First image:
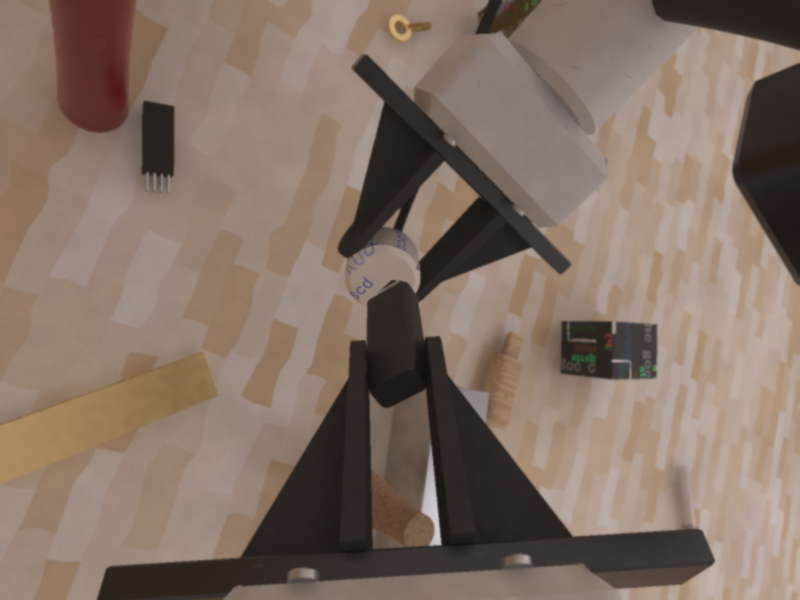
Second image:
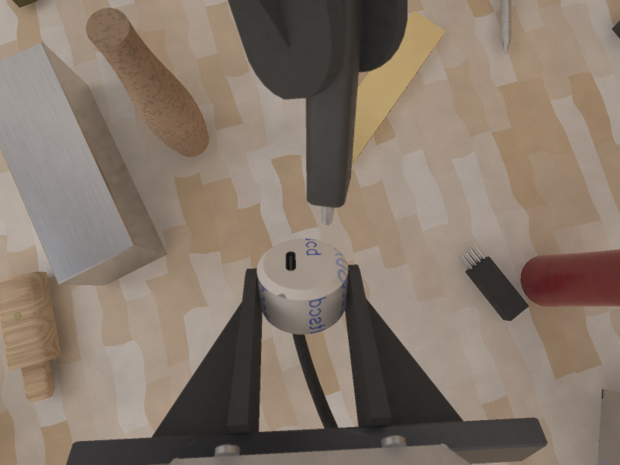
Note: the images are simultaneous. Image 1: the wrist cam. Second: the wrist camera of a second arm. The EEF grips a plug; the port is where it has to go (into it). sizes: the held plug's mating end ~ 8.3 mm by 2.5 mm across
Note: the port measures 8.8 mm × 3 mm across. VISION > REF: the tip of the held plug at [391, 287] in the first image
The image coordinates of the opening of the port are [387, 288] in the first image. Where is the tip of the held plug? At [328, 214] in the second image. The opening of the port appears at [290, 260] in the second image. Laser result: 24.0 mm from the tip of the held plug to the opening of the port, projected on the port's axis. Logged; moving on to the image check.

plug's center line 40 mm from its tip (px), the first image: [397, 373]
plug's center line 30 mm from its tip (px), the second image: [333, 86]
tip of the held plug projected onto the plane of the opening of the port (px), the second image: [326, 288]
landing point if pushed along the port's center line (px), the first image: [391, 249]

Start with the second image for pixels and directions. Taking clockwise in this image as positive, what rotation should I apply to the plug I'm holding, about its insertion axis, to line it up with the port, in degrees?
-14°

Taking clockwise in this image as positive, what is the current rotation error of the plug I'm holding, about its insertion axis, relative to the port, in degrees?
+14°

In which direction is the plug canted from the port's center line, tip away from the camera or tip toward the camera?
away

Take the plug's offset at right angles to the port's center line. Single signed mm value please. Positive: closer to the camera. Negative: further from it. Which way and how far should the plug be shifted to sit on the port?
-11.8

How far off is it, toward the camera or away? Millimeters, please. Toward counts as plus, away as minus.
+11.8 mm

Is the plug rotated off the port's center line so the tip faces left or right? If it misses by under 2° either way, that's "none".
none

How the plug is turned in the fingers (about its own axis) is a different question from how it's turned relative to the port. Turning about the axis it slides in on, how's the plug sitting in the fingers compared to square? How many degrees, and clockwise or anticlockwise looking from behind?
30 degrees anticlockwise

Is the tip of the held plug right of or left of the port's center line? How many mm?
right, 10.0 mm
